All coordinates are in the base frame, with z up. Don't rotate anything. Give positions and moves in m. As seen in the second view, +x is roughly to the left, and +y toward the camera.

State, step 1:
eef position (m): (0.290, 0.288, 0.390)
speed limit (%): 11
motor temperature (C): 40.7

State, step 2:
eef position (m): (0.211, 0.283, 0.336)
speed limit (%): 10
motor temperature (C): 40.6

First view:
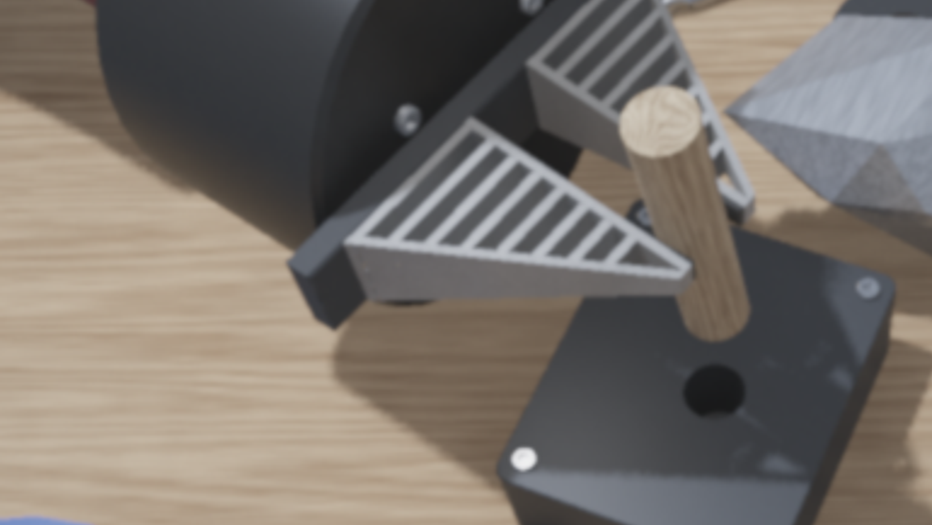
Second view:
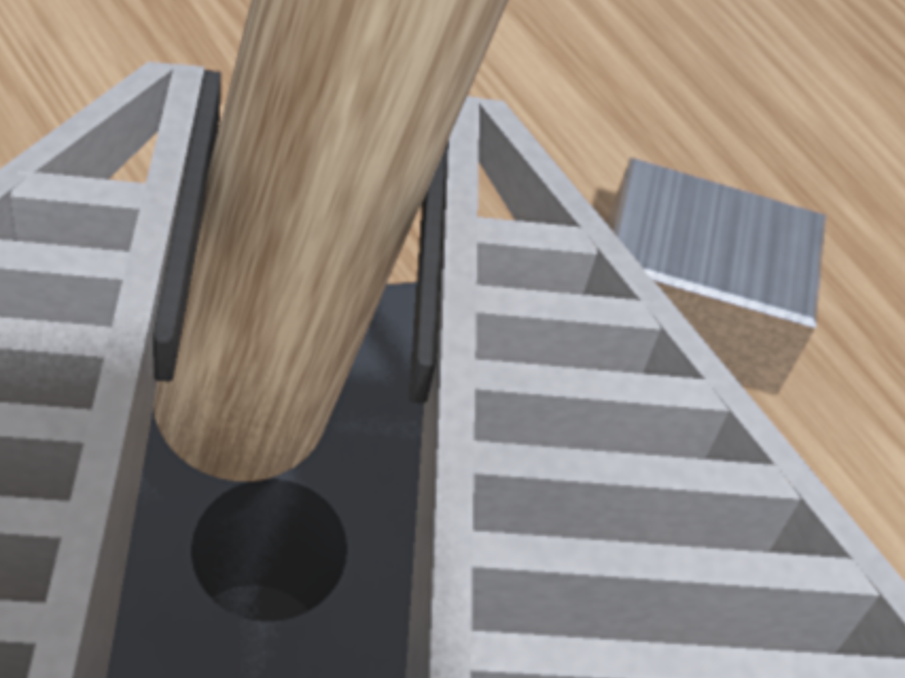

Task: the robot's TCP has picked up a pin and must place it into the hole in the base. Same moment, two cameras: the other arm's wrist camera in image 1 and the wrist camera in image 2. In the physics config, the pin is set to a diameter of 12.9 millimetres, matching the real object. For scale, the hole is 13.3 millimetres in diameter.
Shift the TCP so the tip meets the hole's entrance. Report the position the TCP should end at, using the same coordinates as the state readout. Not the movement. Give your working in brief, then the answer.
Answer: Now at (0.211, 0.283, 0.336)
Move by (-0.004, -0.001, -0.024)
x: 0.211 - 0.004 = 0.207
y: 0.283 - 0.001 = 0.282
z: 0.336 - 0.024 = 0.312
Answer: (0.207, 0.282, 0.312)
